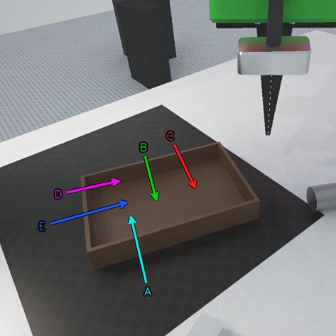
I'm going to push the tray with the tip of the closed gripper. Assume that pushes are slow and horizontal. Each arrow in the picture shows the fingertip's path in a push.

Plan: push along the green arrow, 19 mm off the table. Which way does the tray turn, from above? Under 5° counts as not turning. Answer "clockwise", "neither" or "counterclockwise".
counterclockwise

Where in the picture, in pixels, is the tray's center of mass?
[167, 199]

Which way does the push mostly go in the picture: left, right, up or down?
down

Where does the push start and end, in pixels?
From [145, 156] to [156, 198]
